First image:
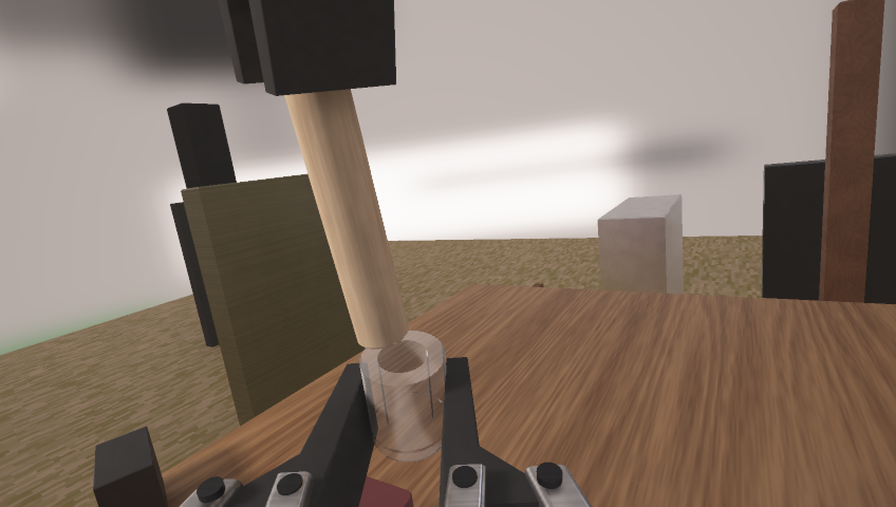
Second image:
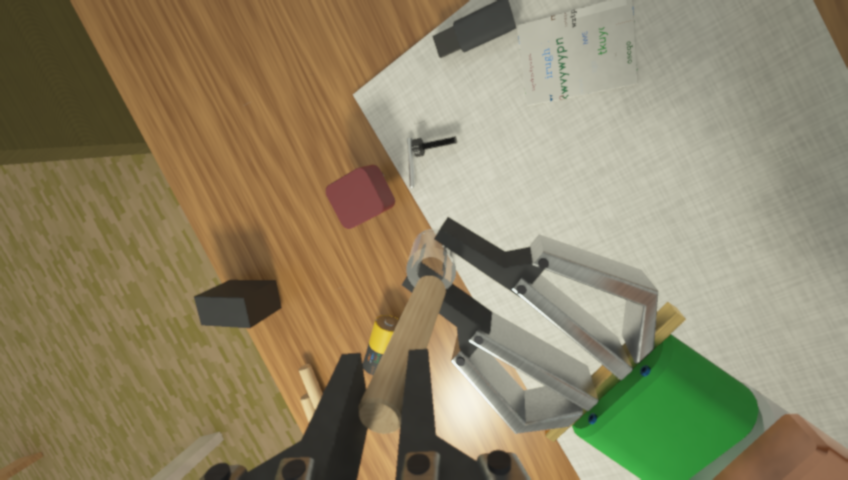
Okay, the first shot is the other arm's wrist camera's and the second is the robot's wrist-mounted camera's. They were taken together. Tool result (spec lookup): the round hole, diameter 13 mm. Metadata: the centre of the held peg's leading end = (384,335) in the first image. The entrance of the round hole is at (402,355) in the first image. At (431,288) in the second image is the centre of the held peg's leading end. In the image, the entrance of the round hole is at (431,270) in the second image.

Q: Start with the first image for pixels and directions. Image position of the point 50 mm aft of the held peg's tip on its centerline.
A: (327,126)

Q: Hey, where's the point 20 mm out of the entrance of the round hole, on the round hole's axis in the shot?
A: (394,288)

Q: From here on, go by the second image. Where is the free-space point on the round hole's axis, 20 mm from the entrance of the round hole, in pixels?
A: (427,291)

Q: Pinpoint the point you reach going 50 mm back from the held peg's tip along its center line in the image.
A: (399,366)

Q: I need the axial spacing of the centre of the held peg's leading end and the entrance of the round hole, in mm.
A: 8.4 mm

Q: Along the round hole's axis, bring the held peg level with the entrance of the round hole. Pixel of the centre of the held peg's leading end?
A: (432,279)

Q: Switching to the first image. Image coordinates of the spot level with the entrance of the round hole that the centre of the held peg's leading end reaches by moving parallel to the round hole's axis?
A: (388,363)

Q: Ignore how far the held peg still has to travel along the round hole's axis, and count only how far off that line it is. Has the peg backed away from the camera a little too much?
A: No

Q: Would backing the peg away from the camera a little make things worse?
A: No

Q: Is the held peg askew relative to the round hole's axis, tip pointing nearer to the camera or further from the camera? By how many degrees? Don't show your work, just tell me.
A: nearer, 6 deg

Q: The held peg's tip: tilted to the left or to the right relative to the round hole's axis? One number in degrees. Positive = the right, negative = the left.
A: 6

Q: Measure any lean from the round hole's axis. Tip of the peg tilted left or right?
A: Right

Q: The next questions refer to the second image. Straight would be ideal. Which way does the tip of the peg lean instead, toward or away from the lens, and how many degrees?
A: Toward the lens, 5°

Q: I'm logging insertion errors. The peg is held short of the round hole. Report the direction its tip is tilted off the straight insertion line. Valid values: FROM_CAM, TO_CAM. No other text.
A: TO_CAM
